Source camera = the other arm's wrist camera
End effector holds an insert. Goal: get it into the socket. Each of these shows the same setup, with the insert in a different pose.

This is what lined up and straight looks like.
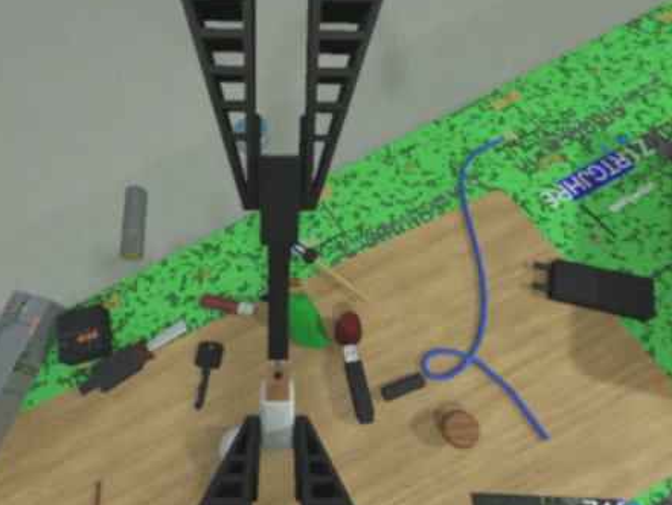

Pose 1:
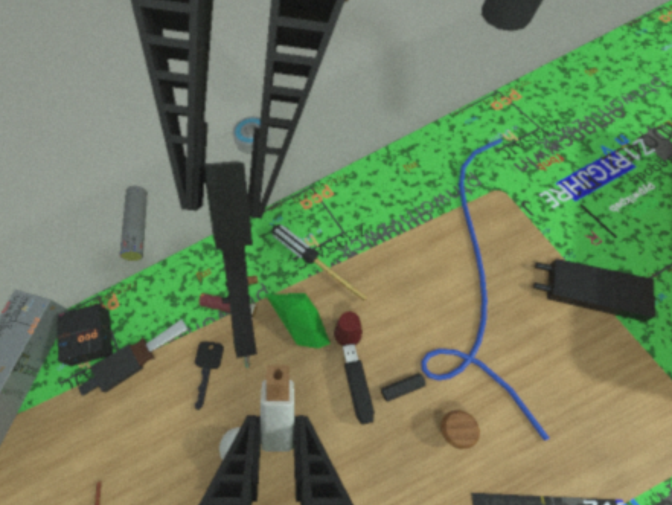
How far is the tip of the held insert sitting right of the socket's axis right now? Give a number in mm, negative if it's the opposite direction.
-9.8
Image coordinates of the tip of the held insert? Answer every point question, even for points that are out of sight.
(246, 363)
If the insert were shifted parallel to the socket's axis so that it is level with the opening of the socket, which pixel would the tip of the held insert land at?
(246, 364)

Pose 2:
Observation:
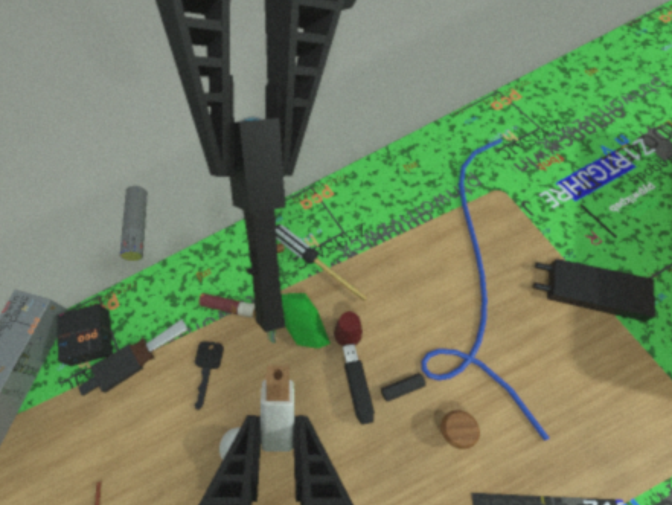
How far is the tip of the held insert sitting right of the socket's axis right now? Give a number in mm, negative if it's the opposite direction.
-1.9
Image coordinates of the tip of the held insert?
(271, 339)
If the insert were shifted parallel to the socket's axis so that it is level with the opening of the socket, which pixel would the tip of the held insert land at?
(271, 370)
